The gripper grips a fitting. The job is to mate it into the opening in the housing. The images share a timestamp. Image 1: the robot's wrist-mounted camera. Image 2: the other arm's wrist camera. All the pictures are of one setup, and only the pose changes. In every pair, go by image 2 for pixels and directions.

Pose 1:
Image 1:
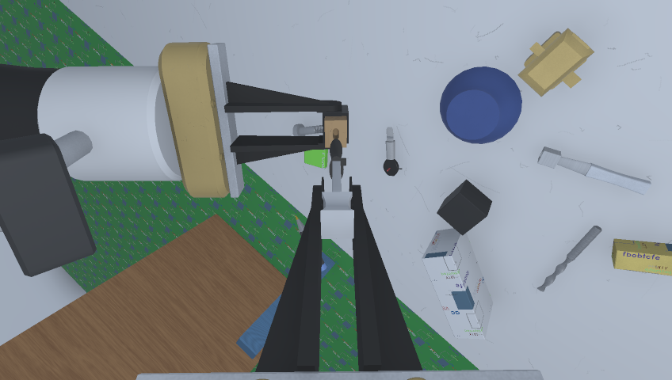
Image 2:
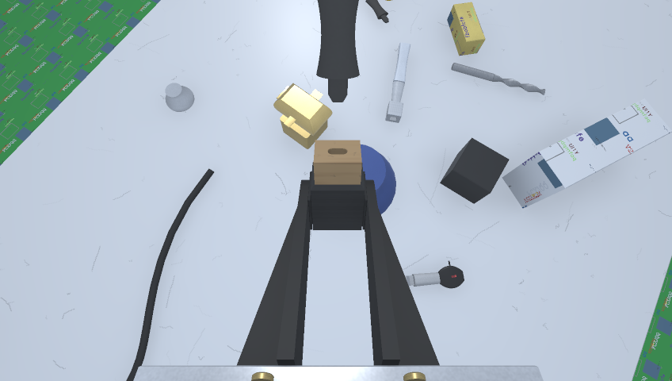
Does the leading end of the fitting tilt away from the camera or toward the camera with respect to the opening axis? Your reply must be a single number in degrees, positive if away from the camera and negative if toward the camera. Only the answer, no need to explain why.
0
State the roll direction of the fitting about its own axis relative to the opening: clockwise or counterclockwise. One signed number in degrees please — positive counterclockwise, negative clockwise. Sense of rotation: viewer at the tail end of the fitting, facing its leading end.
0
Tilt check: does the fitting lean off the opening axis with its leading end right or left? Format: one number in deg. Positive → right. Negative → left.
0
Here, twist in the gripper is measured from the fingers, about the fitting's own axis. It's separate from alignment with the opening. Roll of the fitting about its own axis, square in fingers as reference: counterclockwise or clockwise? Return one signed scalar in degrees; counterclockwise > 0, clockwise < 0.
0
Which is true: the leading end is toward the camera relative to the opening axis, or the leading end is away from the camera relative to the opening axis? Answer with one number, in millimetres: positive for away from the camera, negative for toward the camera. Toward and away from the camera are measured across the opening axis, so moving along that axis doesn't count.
0.0
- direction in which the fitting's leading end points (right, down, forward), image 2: [0.00, 0.73, 0.69]

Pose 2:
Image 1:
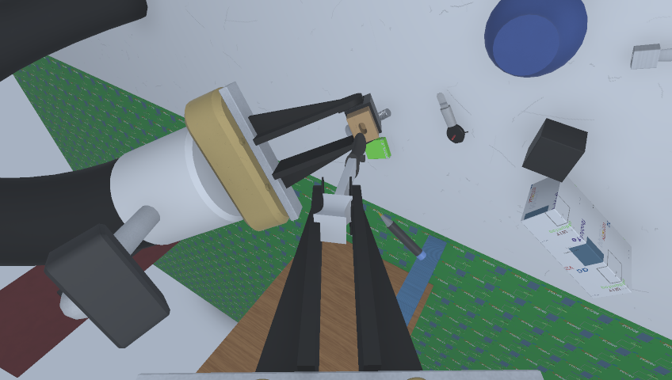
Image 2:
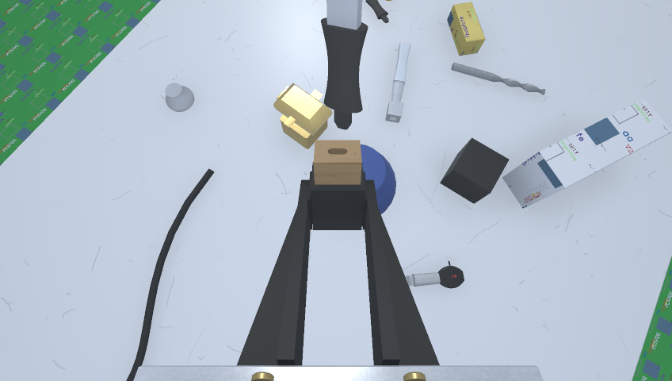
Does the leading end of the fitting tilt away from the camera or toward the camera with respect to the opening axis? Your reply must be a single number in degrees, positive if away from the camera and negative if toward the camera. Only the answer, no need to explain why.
7
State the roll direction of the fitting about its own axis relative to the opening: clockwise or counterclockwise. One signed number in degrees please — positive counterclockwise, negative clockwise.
-23
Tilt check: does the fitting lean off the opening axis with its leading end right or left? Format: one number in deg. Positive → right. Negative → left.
0
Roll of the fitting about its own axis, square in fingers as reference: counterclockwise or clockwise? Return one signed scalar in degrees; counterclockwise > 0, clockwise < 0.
0
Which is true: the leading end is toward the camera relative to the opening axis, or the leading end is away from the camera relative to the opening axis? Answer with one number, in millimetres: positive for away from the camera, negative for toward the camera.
-0.7
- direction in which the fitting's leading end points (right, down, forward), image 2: [0.00, 0.64, 0.77]
